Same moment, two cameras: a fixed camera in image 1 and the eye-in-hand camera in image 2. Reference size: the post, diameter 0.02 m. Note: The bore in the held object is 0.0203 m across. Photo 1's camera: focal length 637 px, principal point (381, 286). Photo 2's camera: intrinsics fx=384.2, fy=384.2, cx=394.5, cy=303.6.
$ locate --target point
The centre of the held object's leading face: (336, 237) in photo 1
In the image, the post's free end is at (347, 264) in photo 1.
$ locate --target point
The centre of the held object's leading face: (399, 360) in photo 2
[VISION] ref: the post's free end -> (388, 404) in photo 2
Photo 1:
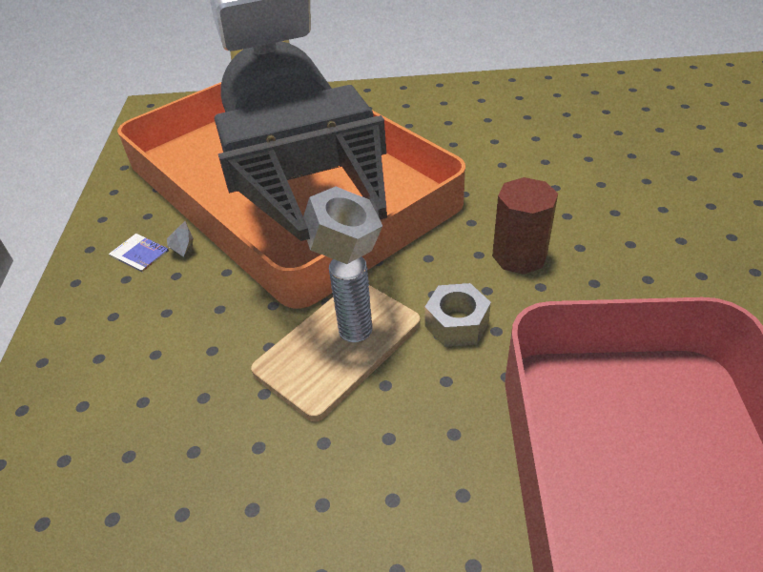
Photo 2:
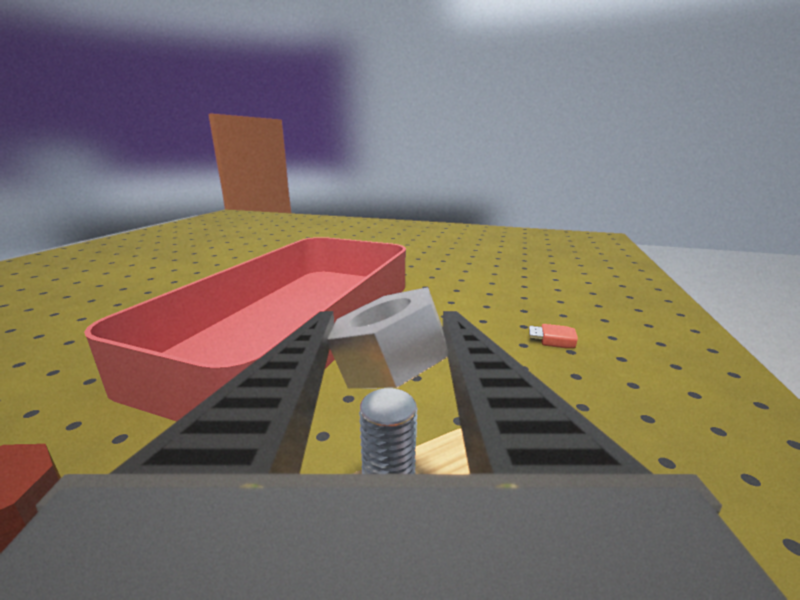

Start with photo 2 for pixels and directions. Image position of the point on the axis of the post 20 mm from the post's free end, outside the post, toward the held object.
(387, 353)
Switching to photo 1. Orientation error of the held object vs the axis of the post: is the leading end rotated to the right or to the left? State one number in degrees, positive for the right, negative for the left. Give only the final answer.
-22
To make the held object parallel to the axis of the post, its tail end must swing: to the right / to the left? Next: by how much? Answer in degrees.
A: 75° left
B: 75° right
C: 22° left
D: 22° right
C
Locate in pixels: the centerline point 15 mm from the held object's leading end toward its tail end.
(345, 214)
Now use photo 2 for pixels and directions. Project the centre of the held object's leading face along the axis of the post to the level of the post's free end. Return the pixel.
(398, 407)
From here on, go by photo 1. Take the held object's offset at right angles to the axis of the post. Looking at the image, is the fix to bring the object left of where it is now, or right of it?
The fix is to bring it right.
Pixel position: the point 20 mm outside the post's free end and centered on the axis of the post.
(343, 234)
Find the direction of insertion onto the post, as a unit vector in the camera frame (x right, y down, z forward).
[0.05, 0.71, 0.71]
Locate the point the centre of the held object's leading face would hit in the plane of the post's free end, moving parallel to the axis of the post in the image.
(340, 264)
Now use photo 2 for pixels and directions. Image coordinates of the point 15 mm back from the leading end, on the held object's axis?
(382, 317)
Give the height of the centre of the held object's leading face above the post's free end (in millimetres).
18.3 mm
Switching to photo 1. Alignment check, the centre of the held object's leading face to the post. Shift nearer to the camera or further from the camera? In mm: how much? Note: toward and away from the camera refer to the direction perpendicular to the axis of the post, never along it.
nearer, 0.6 mm
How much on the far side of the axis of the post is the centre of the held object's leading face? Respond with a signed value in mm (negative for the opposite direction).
0.6
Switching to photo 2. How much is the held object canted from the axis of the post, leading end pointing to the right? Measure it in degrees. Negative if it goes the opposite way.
20
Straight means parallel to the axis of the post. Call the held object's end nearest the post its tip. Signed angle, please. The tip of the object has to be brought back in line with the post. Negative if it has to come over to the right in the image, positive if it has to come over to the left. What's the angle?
20°
